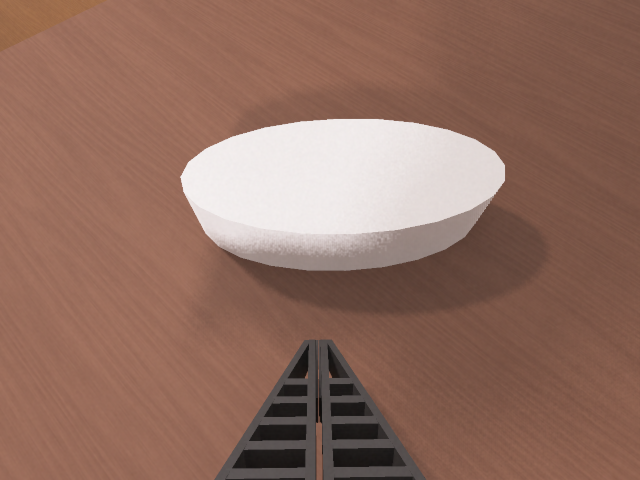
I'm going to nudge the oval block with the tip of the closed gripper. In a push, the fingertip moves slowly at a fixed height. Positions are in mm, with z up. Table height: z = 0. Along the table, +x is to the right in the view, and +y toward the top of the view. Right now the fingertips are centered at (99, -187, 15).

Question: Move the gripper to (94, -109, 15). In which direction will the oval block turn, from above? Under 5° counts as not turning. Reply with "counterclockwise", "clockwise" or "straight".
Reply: clockwise
